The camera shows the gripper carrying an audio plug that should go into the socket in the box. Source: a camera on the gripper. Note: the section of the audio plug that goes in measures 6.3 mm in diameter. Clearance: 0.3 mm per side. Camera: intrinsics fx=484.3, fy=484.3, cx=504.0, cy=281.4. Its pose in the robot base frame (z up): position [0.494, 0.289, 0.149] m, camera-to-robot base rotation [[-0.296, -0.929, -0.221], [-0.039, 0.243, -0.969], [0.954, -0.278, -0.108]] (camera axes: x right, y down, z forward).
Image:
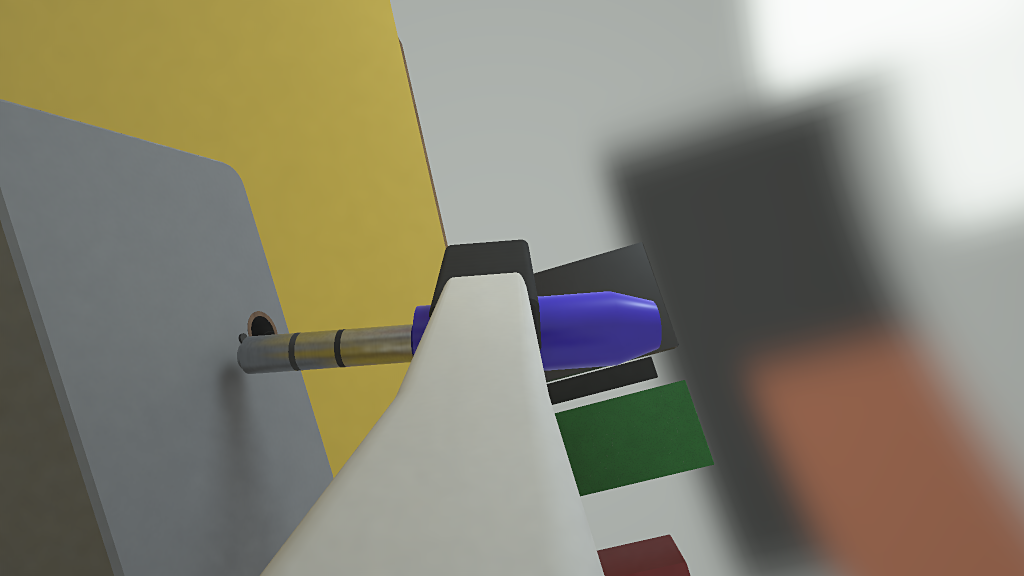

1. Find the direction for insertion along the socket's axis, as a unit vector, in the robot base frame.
[0.00, 0.00, -1.00]

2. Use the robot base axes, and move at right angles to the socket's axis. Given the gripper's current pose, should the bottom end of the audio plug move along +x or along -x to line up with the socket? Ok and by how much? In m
0.0007 m +x

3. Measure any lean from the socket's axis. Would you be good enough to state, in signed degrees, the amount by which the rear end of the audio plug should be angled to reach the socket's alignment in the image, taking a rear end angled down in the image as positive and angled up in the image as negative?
-12°

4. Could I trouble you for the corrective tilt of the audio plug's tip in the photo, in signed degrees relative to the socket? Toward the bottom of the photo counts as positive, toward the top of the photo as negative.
+12°

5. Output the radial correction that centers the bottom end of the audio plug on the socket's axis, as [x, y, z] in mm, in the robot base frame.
[0.7, -11.0, 0.0]

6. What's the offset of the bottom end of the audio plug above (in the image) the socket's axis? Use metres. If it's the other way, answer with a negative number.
-0.0028

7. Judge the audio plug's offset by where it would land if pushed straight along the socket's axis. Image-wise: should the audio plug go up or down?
Up

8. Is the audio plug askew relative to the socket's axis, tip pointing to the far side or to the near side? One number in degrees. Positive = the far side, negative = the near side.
-5

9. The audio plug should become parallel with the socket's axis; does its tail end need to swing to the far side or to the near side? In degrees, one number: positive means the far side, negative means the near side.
-5

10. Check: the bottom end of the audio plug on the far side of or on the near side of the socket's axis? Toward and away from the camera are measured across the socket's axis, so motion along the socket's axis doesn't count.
Near side

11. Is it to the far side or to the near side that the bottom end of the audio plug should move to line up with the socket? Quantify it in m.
0.0106 m to the far side
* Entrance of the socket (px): [263, 333]
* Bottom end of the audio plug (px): [244, 355]
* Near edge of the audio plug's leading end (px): [237, 358]
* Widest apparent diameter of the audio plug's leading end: 26 px
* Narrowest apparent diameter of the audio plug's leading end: 15 px
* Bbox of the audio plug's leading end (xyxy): [236, 342, 251, 368]
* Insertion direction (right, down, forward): [-0.95, 0.28, 0.11]
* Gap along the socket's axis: 0.0025 m
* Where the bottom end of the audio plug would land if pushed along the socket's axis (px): [231, 359]
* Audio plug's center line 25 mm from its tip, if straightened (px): [381, 315]
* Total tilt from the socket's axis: 13°
